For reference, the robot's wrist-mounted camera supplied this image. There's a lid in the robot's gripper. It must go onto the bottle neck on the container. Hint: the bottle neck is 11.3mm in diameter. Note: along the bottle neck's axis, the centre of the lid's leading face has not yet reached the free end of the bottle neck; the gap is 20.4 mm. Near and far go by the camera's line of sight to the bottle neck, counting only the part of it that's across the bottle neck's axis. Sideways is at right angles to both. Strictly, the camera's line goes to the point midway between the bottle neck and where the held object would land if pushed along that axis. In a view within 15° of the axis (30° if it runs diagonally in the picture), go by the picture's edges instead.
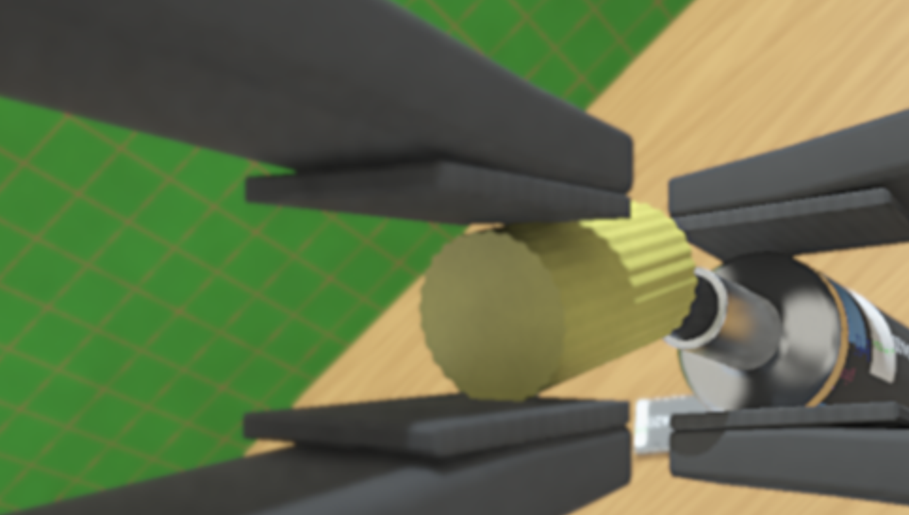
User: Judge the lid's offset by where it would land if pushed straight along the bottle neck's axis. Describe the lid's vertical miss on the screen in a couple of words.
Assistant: Too far up

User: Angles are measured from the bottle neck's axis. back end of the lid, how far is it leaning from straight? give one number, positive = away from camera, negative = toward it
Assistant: -8.8°

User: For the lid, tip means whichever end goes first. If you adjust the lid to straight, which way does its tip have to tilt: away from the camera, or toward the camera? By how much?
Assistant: Toward the camera, 8.8 degrees

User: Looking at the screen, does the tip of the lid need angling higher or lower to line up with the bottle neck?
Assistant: Lower

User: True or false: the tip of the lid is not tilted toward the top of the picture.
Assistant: False

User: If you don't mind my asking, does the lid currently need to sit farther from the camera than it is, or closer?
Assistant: farther

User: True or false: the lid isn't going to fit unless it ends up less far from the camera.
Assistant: False

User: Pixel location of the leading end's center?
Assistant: [629, 273]

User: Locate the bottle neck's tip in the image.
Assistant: [687, 307]

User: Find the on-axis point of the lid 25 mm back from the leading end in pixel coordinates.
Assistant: [515, 310]

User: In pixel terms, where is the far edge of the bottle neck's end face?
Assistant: [654, 292]

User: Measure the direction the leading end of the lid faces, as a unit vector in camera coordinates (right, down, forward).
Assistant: [0.51, -0.17, 0.84]

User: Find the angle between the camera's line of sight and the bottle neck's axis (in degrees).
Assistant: 27.9°

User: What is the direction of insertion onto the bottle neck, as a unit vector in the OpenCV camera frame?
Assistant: [0.52, 0.19, 0.83]

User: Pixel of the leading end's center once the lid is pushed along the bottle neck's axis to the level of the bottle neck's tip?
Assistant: [702, 305]
